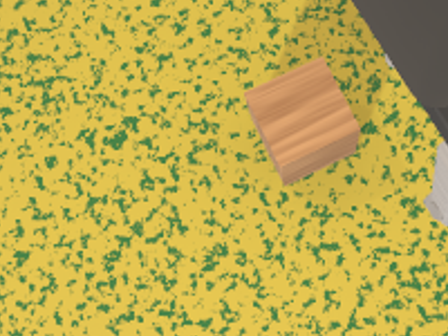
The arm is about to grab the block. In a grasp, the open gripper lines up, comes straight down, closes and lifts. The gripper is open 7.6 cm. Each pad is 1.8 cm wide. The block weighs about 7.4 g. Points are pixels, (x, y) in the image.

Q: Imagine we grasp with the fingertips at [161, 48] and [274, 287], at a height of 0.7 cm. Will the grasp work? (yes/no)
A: no
